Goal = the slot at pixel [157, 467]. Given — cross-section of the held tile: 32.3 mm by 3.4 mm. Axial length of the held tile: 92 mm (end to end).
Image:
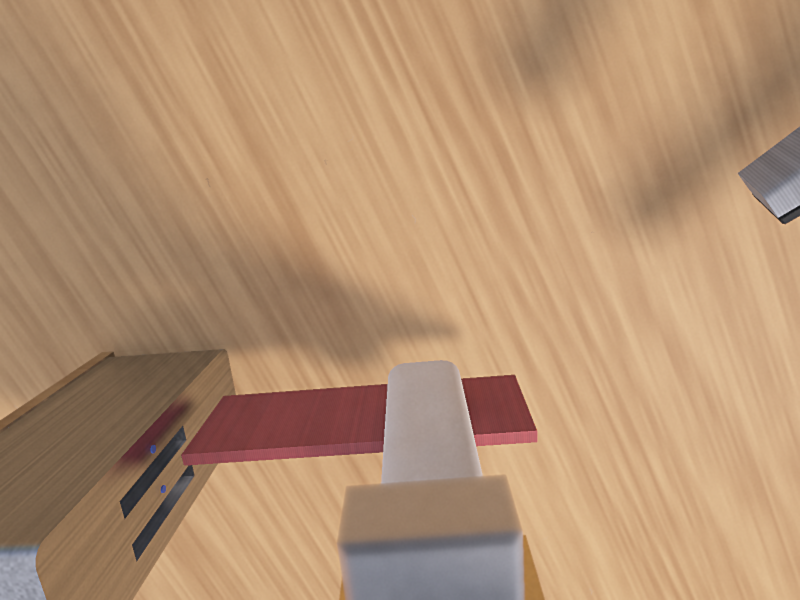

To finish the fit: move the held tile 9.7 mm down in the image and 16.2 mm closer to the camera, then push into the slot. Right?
Yes. It's already straight, so go ahead.
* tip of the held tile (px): (204, 427)
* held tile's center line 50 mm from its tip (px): (376, 415)
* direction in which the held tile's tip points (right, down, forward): [-1.00, 0.08, 0.06]
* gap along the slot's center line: 5.2 mm
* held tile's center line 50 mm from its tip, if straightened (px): (376, 416)
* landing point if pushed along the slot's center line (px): (187, 428)
